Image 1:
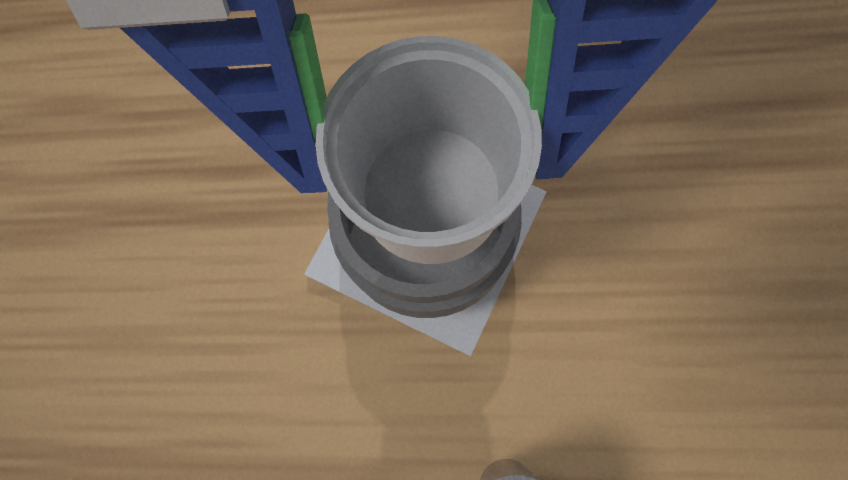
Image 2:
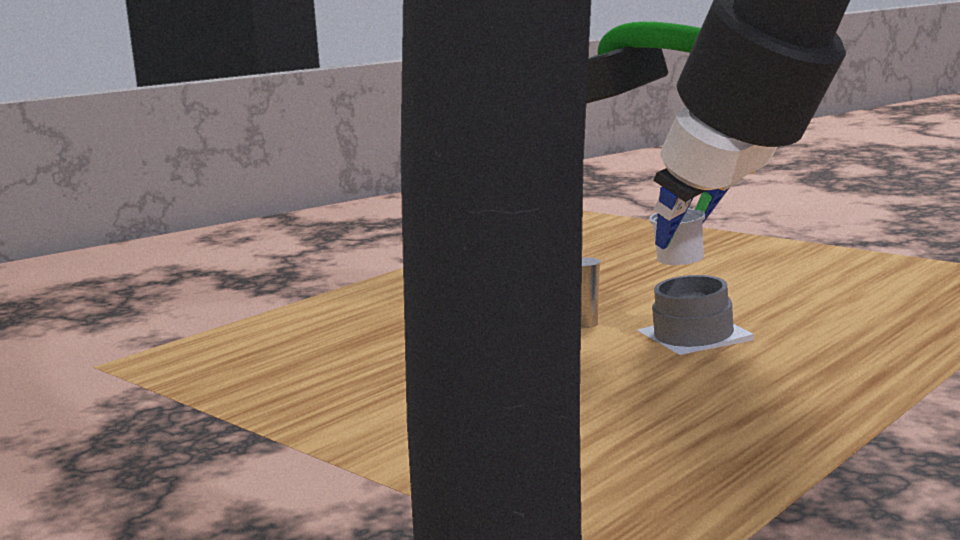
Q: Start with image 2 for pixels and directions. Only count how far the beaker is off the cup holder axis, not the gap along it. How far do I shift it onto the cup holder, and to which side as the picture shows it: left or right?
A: 4.6 mm to the right
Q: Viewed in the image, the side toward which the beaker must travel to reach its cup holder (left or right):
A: Right
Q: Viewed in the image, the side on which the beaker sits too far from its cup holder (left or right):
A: Left
